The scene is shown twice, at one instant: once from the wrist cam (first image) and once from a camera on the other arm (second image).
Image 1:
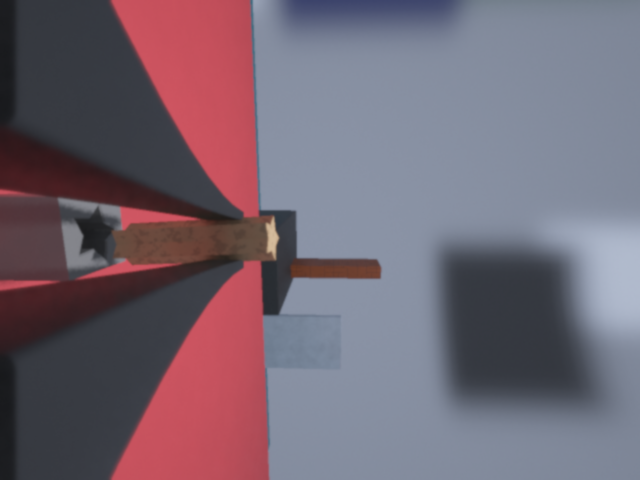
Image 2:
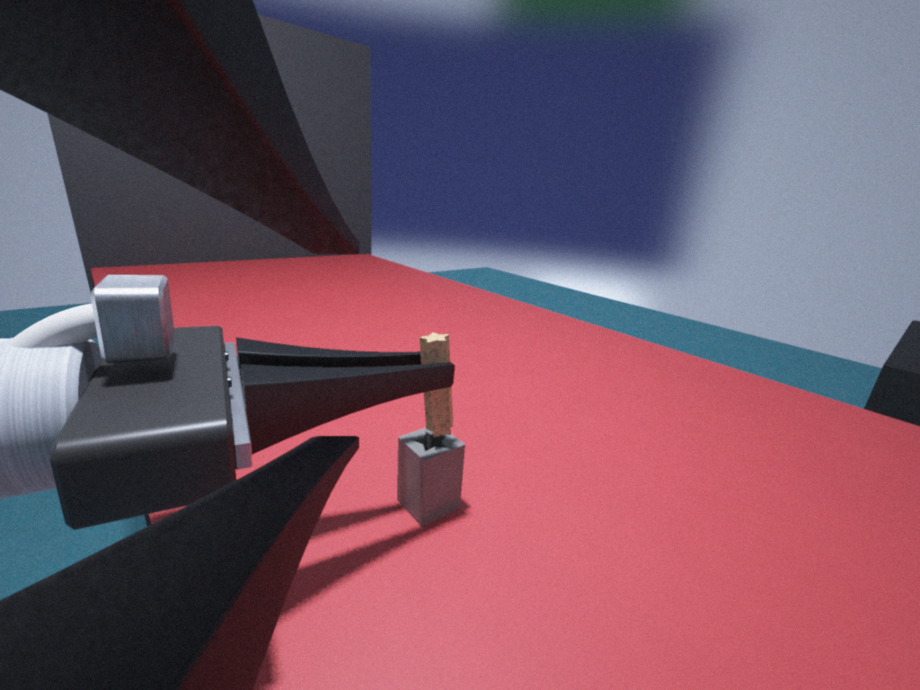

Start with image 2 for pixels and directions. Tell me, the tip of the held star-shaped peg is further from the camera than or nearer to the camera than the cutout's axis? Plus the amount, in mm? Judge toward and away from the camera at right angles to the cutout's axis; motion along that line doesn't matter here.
Nearer, 2.4 mm
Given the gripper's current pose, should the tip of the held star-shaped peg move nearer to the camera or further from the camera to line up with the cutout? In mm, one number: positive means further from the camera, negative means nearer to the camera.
2.4
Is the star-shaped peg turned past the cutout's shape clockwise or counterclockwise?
clockwise
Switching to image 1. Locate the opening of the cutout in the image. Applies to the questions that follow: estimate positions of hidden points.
(96, 233)
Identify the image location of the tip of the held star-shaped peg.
(126, 244)
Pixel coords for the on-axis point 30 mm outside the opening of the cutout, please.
(165, 233)
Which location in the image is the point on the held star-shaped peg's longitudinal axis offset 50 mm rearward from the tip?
(234, 239)
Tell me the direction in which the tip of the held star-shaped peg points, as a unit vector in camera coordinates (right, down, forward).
[-0.99, 0.04, 0.13]
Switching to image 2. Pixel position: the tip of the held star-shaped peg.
(440, 429)
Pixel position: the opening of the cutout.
(431, 440)
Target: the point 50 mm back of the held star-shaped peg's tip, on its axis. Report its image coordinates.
(436, 361)
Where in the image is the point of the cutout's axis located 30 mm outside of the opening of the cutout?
(433, 401)
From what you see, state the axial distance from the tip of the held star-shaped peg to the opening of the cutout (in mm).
10.4 mm
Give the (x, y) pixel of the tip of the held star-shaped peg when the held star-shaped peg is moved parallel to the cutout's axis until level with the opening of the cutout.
(439, 442)
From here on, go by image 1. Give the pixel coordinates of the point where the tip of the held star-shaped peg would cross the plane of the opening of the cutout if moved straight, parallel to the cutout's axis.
(103, 244)
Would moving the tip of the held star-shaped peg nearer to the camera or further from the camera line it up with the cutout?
Nearer
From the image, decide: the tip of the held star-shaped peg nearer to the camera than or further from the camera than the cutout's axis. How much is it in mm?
Further, 4.0 mm
